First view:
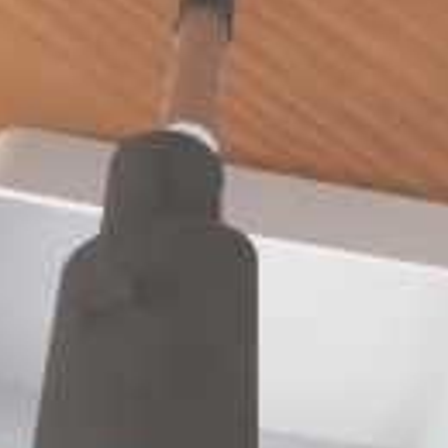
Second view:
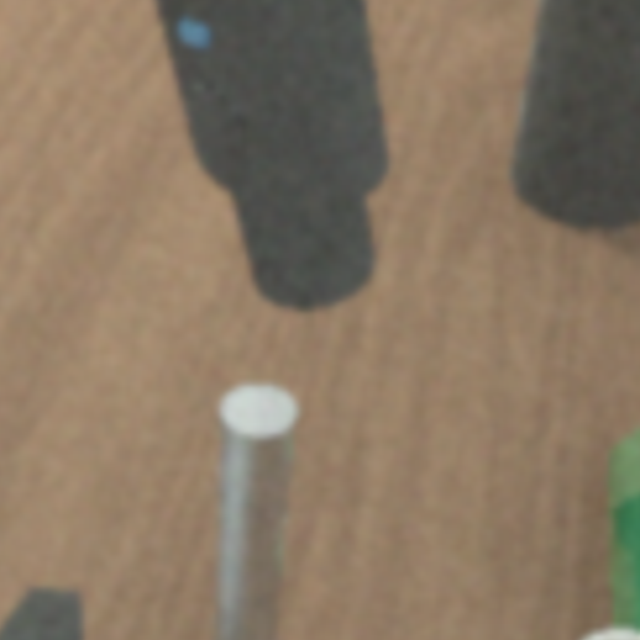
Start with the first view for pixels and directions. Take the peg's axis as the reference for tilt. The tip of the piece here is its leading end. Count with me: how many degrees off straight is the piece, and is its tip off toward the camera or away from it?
15 degrees, toward the camera.
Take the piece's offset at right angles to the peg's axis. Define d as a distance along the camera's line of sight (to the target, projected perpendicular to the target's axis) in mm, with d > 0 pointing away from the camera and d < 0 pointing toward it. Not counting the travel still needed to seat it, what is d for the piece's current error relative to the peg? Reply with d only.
-8.0
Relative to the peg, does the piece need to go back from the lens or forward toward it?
Back from the lens, 8.0 mm.
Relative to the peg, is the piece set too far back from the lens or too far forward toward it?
Too far forward toward the lens, 8.0 mm.
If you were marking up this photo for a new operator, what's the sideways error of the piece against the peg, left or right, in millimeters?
Left, 2.7 mm
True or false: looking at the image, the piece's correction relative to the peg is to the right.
True
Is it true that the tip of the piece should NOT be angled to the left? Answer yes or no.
yes
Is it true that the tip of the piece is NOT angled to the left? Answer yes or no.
no
